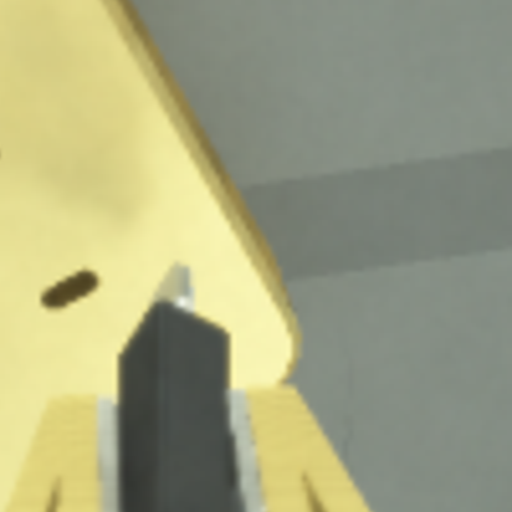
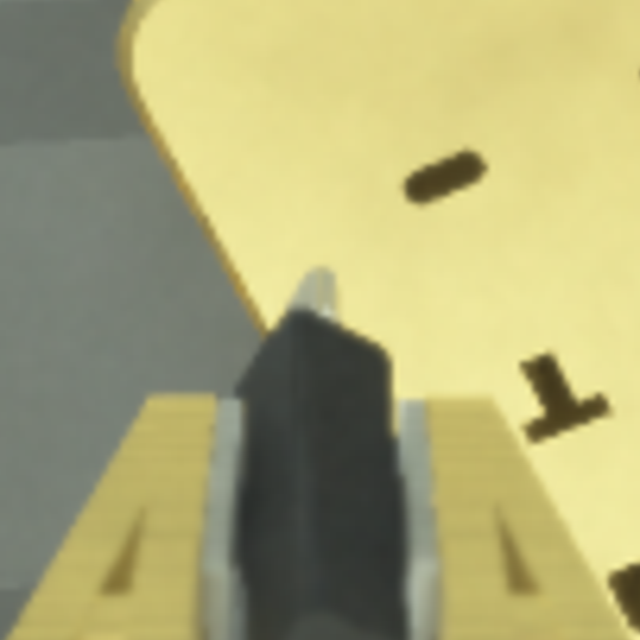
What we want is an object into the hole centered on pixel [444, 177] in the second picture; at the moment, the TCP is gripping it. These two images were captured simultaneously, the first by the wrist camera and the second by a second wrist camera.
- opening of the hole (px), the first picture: (70, 290)
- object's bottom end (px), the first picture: (171, 277)
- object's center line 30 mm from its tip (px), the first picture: (175, 442)
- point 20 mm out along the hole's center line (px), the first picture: (78, 381)
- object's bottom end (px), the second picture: (306, 289)
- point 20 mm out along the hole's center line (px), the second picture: (446, 291)
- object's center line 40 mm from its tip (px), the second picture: (325, 587)
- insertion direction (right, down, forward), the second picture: [0.05, -0.37, 0.93]
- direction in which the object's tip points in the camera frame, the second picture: [-0.04, -0.34, 0.94]
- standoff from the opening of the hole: 9 mm
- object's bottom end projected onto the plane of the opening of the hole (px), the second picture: (313, 237)
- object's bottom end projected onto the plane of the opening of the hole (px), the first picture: (162, 239)
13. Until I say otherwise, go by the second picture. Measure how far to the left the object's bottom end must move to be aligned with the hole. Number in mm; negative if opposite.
-10
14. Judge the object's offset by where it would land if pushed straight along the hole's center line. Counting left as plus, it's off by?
10 mm
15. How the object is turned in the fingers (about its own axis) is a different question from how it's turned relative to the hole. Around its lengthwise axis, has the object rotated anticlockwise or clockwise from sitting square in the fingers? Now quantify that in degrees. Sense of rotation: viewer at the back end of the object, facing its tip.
clockwise, 31°
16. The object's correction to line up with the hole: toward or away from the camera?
Toward
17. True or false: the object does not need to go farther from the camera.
True
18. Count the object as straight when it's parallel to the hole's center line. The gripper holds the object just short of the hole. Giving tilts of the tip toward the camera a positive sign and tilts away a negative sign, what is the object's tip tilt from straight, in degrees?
-2°
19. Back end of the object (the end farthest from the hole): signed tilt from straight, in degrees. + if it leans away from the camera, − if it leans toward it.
-2°
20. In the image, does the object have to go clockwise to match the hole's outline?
Yes.
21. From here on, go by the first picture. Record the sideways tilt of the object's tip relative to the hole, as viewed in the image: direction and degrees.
Right, 5°
